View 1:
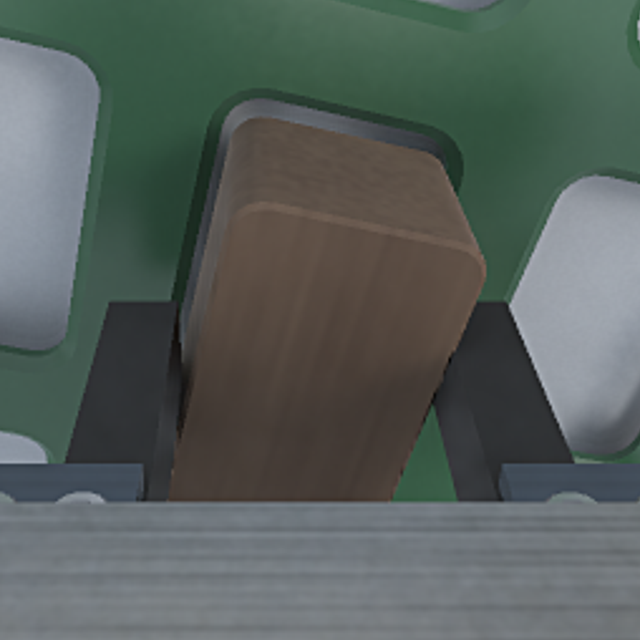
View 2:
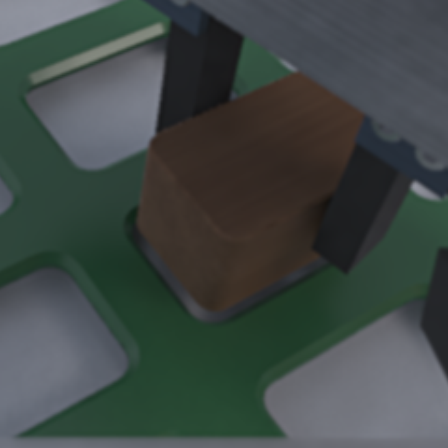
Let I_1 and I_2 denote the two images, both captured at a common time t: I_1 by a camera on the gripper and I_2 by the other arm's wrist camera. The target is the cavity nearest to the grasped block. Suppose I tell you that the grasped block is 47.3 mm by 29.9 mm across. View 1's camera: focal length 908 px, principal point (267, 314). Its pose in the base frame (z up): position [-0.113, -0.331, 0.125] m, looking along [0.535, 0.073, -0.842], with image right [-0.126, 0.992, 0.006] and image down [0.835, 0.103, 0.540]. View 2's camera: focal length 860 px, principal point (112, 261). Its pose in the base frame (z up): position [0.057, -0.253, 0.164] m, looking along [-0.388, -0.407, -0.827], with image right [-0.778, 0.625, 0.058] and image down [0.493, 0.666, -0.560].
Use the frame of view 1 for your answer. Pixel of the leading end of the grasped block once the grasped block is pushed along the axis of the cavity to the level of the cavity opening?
(301, 279)

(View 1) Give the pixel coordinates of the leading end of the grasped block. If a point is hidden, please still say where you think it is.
(302, 282)

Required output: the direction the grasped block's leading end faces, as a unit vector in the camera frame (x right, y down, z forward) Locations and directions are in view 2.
[-0.06, 0.55, 0.83]

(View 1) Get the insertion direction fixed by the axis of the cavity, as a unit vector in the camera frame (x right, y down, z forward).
[-0.01, -0.54, 0.84]

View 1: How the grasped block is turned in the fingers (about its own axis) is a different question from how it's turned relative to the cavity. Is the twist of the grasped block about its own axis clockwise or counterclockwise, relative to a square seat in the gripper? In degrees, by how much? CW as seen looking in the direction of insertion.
clockwise, 13°

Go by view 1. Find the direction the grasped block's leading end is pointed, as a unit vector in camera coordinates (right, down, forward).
[-0.01, -0.54, 0.84]

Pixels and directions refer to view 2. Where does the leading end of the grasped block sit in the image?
(253, 223)

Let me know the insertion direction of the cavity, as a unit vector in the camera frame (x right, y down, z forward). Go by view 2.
[-0.06, 0.56, 0.83]

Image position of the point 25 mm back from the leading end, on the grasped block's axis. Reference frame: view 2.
(278, 149)

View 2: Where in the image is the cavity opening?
(252, 225)

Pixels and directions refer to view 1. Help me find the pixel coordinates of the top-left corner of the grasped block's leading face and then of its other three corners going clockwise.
(240, 113), (448, 159), (352, 419), (177, 388)

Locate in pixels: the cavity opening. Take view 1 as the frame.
(300, 277)

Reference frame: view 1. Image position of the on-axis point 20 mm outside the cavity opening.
(306, 356)

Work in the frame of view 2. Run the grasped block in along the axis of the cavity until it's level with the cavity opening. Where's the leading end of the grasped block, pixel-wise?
(252, 226)

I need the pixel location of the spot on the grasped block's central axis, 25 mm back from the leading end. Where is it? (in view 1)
(311, 387)
